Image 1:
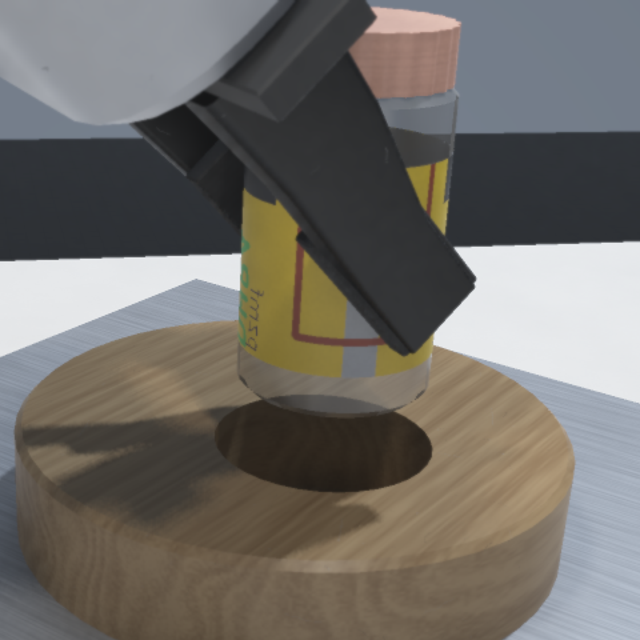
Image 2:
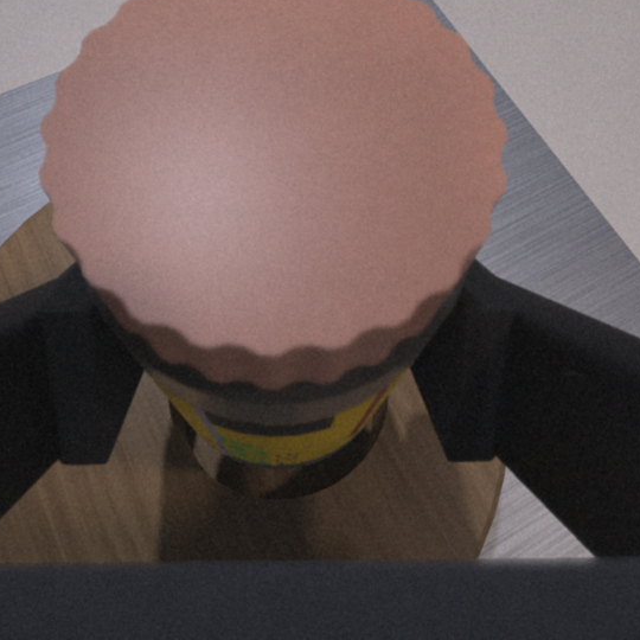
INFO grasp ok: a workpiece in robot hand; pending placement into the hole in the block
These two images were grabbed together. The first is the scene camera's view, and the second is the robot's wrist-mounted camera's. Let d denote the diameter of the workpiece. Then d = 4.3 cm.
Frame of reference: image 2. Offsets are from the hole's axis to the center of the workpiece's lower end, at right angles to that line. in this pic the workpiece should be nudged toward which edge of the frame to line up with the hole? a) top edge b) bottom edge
b

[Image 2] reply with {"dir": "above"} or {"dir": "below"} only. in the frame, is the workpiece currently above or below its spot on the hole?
{"dir": "above"}

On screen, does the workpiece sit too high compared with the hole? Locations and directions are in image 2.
Yes
